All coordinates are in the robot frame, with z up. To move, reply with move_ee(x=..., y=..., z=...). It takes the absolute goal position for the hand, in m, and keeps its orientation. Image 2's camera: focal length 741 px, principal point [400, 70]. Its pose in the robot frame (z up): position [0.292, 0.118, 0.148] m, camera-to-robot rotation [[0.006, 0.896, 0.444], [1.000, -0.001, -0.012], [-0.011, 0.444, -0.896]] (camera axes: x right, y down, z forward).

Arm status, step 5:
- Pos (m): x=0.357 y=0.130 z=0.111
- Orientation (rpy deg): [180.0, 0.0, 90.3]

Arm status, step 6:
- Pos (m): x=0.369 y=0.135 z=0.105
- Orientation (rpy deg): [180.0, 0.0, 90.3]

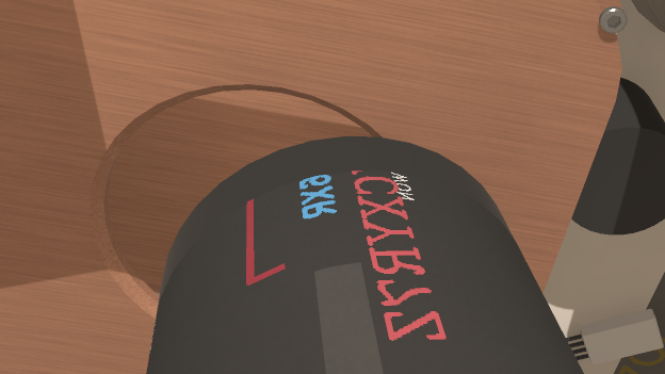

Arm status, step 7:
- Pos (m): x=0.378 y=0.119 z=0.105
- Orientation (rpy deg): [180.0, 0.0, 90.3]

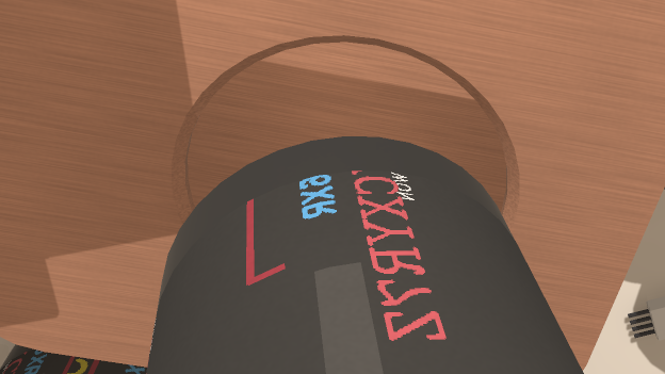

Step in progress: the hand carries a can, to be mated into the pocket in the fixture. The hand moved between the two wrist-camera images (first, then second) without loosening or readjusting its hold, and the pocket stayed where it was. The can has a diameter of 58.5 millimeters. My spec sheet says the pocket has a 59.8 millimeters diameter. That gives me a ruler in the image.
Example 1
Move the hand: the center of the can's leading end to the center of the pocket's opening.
move_ee(x=0.371, y=0.119, z=0.090)
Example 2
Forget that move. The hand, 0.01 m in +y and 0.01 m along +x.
move_ee(x=0.388, y=0.129, z=0.105)
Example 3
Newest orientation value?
[180.0, 0.0, 90.3]
